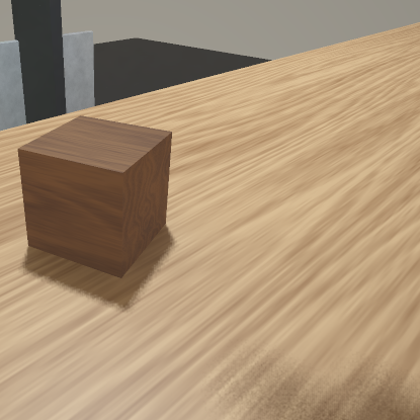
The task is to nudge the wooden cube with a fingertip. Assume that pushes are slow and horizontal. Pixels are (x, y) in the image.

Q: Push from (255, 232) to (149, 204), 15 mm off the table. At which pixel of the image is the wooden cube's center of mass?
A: (99, 189)

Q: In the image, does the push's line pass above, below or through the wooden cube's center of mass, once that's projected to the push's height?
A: Above it

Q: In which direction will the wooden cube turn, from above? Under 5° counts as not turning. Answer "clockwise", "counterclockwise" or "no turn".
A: counterclockwise
